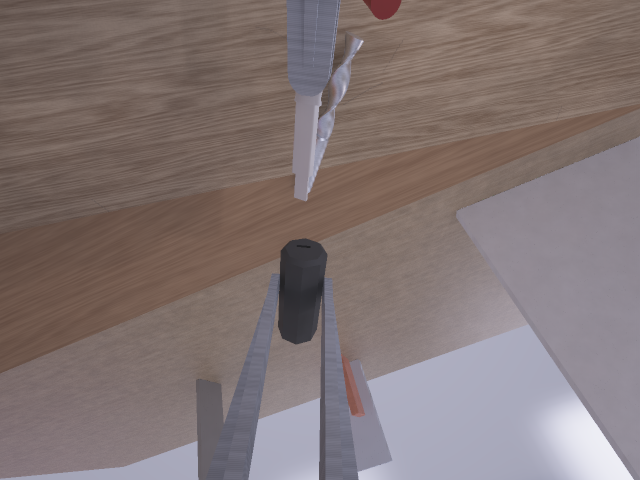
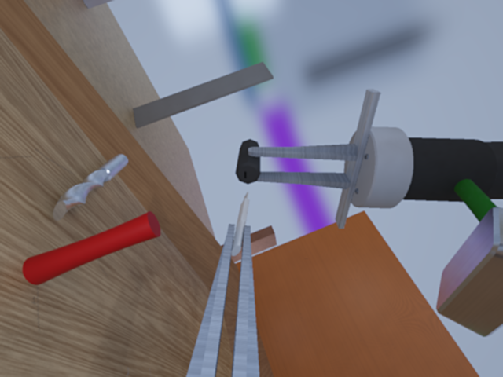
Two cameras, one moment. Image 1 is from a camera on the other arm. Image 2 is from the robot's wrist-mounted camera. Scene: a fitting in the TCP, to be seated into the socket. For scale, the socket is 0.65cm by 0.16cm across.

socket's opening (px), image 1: [303, 246]
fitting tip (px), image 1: [300, 199]
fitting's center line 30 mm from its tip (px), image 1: [306, 124]
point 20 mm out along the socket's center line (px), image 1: [306, 209]
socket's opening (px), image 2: [245, 174]
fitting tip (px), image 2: [246, 194]
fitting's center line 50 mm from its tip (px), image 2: [238, 239]
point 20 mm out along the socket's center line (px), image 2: [244, 187]
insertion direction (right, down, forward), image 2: [0.03, -0.53, 0.85]
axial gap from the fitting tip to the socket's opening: 26.1 mm
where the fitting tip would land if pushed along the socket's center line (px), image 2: [247, 178]
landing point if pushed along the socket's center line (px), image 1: [296, 248]
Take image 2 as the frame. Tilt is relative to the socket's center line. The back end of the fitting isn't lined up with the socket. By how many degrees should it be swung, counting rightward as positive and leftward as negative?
+3°
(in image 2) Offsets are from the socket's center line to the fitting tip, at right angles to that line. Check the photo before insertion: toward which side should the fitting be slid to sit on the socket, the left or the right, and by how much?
The left, 2.4 mm
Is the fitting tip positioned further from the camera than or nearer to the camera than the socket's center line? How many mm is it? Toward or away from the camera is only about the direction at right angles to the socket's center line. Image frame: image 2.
further, 2.8 mm
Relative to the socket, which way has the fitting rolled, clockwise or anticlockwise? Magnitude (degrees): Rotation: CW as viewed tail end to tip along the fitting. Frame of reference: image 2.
Unclear from this view: probably between 38 degrees clockwise and 6 degrees clockwise. I'd look again from closer, or from another side.
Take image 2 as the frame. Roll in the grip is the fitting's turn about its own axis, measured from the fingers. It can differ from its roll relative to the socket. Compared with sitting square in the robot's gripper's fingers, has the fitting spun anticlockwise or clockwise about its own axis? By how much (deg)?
Unclear from this view: somewhere between 29 degrees clockwise and 3 degrees anticlockwise. A closer look or another angle would help.
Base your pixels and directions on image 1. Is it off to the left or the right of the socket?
left
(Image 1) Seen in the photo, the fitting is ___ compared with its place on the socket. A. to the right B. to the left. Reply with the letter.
B
